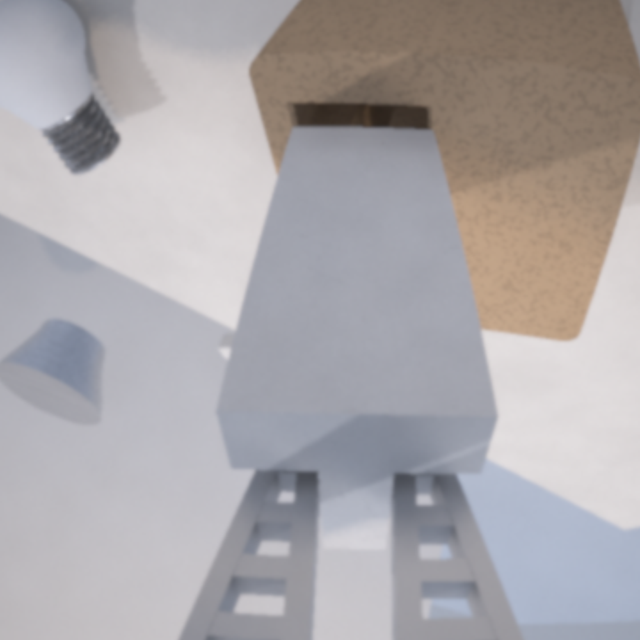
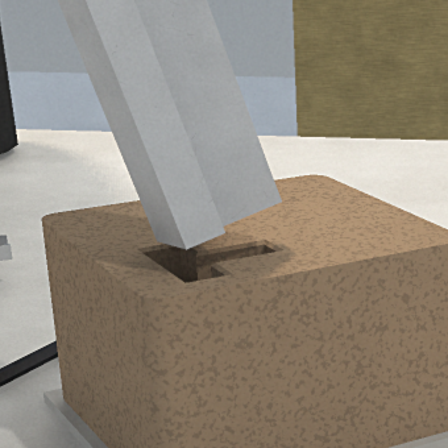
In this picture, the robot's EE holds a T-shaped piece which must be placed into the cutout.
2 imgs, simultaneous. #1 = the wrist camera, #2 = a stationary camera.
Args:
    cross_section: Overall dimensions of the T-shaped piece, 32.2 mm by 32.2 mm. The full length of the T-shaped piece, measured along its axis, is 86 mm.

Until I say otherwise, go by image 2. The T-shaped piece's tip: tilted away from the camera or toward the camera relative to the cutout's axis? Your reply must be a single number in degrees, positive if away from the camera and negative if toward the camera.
-7

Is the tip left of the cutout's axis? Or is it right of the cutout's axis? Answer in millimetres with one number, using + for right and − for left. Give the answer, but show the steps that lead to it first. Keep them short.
Tip at (224, 222), cutout at (218, 254)
Gap along the axis ≈ 8.4 mm
Pushed straight in, it lands at (226, 252)
Its miss has a component of 7.6 px right
Scale that way ≈ 3.66 px/mm
Offset = 7.6 / 3.66 = 2.1 mm
=> 2.1

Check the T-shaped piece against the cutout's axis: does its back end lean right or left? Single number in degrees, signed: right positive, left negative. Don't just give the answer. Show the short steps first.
Tip at (224, 222)
50 mm back along its center line: (154, 44)
If it were straight, that would be at (213, 35)
The difference has a component of 59.7 px left
At about 3.9 px/mm, that's 59.7 / 3.9 = 15.3 mm
Its back end leans asin(15.3 / 50) = 18° that way, so its tip points right
=> -18

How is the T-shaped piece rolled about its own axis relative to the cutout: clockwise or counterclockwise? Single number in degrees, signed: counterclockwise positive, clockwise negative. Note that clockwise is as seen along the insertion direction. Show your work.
Across its tip, its midline runs from (171, 245) to (276, 201)
Matched to the cutout, that would run from (172, 245) to (274, 201)
So it's rolled about 6° clockwise
=> -6

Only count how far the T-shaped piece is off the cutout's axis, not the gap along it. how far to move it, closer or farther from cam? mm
closer, 1.9 mm
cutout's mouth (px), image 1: (364, 158)
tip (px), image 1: (361, 188)
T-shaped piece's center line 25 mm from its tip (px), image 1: (360, 242)
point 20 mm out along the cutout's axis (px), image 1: (345, 211)
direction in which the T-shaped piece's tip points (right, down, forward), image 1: [0.02, -0.75, 0.66]
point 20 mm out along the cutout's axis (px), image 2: (214, 183)
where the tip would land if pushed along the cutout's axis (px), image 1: (369, 167)

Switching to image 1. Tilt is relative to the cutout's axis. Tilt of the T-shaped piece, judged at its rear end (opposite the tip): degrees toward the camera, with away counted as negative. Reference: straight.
18°
